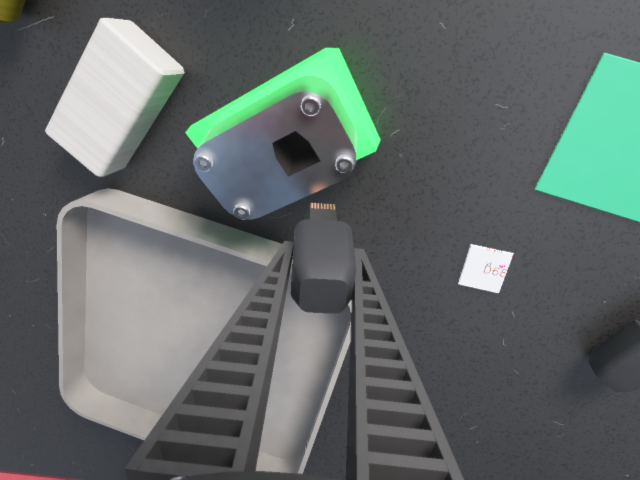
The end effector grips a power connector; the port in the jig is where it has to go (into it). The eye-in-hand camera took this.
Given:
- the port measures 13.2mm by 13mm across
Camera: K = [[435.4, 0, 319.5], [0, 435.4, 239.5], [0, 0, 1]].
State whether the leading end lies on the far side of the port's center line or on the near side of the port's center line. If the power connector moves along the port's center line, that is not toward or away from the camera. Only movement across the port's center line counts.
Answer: Far side

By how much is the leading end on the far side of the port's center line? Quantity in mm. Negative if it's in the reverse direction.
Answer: 21.9

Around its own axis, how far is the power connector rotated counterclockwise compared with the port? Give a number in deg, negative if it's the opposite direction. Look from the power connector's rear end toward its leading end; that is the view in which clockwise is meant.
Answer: -33.6

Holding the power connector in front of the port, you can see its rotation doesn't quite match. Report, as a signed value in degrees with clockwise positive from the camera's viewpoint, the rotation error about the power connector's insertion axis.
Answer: +33.6 degrees

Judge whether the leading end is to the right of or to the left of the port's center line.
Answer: Right

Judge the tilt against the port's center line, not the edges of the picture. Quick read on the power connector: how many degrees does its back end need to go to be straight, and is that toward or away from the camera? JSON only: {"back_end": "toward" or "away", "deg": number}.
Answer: {"back_end": "away", "deg": 3.9}

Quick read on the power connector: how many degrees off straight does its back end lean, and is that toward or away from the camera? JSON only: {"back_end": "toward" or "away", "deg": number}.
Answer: {"back_end": "toward", "deg": 3.9}

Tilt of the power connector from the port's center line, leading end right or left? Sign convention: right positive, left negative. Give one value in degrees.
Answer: -3.9

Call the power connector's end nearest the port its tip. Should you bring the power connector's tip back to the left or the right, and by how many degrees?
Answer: The right, 3.9°
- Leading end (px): [321, 218]
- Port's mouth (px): [294, 153]
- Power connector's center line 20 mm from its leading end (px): [322, 251]
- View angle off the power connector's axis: 31.6°
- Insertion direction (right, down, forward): [0.07, -0.61, 0.79]
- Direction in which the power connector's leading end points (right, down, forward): [-0.01, -0.56, 0.83]
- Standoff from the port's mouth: 3.2 mm
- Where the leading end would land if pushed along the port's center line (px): [322, 213]
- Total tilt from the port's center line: 5.6°
